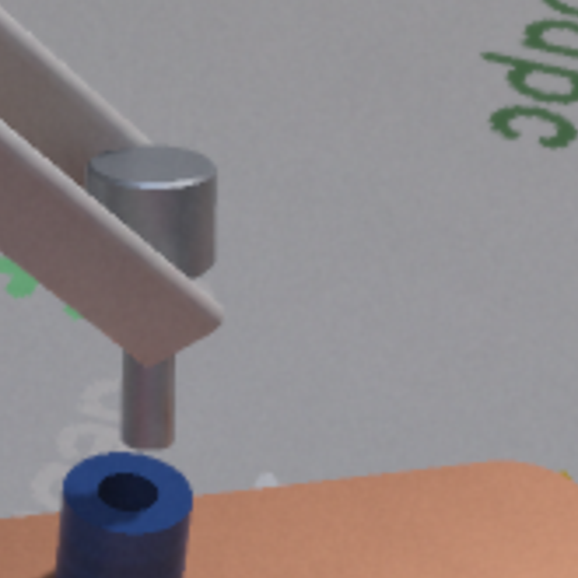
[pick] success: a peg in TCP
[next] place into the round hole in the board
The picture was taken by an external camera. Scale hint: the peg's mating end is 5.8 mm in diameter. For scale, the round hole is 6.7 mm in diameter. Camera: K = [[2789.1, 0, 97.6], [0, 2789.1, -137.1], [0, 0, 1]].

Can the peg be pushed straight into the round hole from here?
Not yet. Tilt the peg's rear end 5° right and 12° toward the camera, pivoting on its tip. Shift the peg 2 mm left and 1 mm toward the camera. Then slide it straight in.
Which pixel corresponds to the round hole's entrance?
(127, 492)
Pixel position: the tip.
(147, 439)
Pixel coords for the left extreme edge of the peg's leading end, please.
(121, 438)
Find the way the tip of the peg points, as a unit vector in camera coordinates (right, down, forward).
[-0.01, 0.98, 0.20]
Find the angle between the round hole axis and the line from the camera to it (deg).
53°
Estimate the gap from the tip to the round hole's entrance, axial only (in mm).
7 mm
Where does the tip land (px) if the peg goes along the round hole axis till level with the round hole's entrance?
(142, 490)
